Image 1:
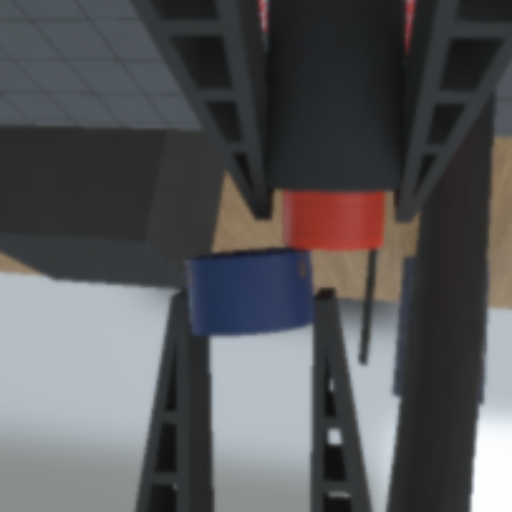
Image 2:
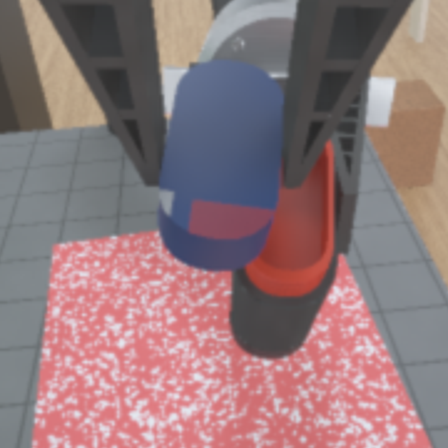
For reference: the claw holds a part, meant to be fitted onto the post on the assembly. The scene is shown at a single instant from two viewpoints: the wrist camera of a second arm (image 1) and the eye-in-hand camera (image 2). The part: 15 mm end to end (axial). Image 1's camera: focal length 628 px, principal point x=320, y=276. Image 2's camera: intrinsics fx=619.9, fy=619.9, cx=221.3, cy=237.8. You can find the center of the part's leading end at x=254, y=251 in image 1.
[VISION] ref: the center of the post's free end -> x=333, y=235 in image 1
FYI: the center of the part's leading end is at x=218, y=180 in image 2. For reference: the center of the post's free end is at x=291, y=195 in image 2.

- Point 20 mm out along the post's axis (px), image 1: x=331, y=323
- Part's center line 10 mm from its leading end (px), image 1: x=257, y=296
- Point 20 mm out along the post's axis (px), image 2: x=300, y=151
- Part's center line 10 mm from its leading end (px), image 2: x=222, y=154
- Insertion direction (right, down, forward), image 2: [0.00, 0.40, 0.92]
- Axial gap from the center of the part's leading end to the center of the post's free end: 3.7 mm
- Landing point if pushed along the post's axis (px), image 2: x=219, y=188
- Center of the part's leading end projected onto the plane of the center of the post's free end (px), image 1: x=254, y=234

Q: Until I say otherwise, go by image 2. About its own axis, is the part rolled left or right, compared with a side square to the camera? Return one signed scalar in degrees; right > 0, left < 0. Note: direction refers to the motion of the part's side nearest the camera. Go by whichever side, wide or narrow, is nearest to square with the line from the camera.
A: +1

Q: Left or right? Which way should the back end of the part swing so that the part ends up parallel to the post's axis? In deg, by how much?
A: Left, 5 degrees

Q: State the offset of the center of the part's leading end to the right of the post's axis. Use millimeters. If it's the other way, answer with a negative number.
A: -17.3

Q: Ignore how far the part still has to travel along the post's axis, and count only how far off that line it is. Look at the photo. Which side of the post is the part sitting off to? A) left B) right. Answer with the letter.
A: A

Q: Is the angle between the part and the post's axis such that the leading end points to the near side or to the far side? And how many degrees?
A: Near side, 7 degrees

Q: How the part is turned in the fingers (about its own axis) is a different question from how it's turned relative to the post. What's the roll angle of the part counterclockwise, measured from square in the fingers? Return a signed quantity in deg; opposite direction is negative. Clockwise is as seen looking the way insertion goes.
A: -5

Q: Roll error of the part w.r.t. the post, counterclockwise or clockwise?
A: Clockwise
